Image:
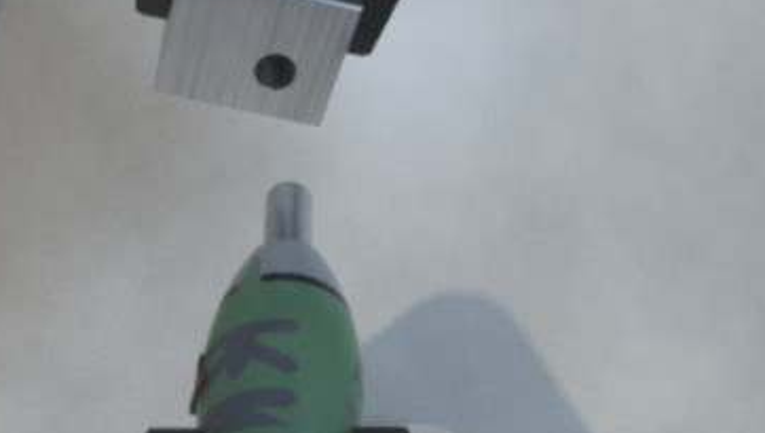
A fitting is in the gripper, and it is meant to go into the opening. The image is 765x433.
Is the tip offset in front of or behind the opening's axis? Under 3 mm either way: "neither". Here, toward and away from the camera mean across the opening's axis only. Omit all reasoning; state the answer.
neither

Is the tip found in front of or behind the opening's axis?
in front

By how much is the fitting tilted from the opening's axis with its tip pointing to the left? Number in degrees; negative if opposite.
-2.2

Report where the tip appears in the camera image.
(289, 198)

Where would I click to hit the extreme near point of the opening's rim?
(275, 54)

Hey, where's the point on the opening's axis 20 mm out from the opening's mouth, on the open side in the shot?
(275, 181)

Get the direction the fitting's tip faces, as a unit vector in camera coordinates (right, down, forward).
[0.04, -0.62, 0.78]

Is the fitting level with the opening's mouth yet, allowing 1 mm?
no

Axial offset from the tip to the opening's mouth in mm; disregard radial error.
23.5 mm

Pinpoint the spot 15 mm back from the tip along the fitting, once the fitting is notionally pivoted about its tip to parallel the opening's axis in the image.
(291, 312)

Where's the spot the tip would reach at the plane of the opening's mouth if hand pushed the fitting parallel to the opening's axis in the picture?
(287, 66)
